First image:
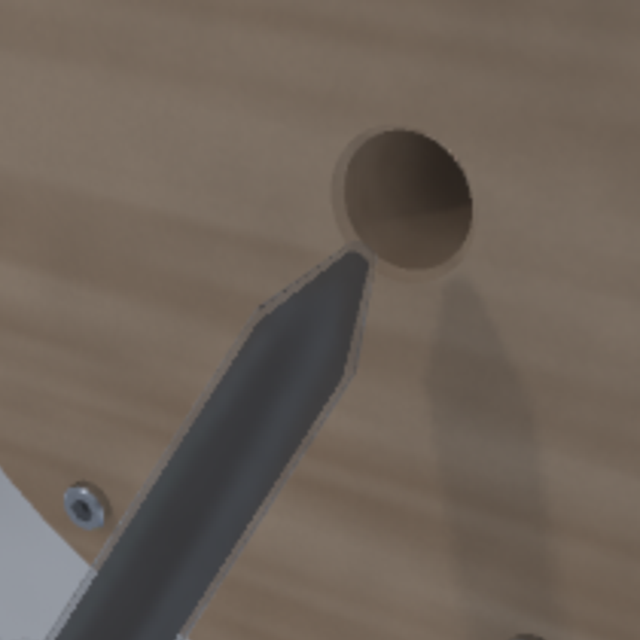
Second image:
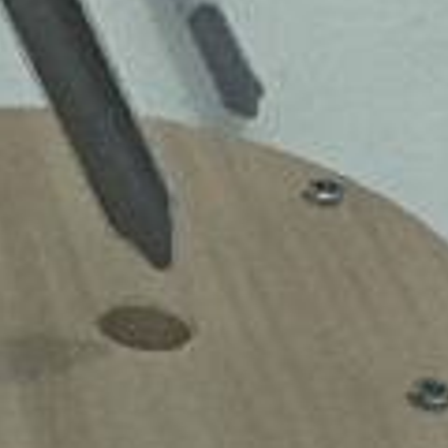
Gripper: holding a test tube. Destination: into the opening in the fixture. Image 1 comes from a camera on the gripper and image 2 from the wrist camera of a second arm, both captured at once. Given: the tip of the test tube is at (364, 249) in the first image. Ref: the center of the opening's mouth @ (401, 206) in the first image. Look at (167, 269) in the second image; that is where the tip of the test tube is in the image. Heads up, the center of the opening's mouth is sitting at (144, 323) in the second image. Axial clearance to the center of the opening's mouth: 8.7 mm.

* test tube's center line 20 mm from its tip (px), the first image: (220, 474)
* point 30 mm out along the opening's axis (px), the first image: (189, 396)
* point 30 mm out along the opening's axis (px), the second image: (189, 101)
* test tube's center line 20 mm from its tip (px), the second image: (102, 131)
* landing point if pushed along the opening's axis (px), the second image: (155, 330)
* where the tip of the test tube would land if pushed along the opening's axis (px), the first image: (421, 198)

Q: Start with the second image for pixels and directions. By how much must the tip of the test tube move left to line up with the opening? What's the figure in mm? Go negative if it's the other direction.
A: +1

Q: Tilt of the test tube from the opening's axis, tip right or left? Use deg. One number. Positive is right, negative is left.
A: +31.5

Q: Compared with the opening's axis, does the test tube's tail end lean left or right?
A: left

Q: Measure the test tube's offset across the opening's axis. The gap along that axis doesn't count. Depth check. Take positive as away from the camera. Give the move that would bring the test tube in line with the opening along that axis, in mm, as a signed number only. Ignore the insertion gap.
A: +1

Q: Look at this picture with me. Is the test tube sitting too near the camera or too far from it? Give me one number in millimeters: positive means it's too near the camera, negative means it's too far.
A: +1 mm

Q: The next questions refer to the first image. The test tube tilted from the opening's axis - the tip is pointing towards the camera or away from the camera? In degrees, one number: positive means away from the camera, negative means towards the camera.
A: -28.0

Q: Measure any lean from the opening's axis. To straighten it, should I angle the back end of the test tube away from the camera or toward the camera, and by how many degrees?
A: Toward the camera, 28.0 degrees
